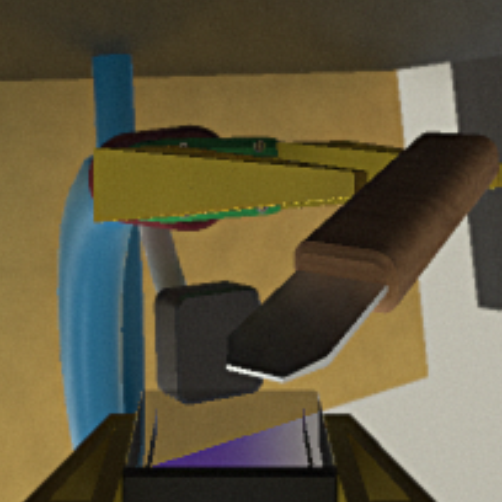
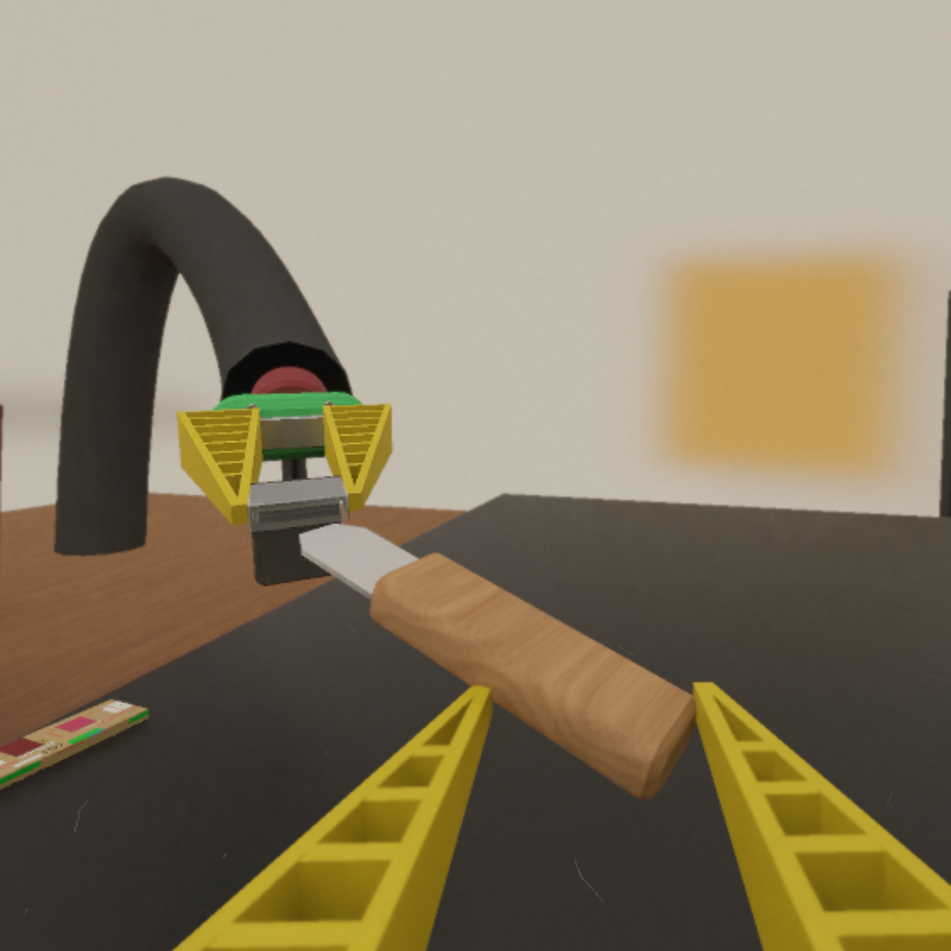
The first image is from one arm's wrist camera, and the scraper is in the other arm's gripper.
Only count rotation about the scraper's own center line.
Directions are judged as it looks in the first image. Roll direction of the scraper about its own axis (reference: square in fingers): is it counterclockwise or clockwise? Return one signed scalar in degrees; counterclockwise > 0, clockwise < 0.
23
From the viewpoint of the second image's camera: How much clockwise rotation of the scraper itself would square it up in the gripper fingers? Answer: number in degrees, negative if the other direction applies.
-23
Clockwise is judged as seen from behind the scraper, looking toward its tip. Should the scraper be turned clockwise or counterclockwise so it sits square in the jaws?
counterclockwise
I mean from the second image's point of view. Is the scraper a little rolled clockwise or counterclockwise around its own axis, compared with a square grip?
clockwise
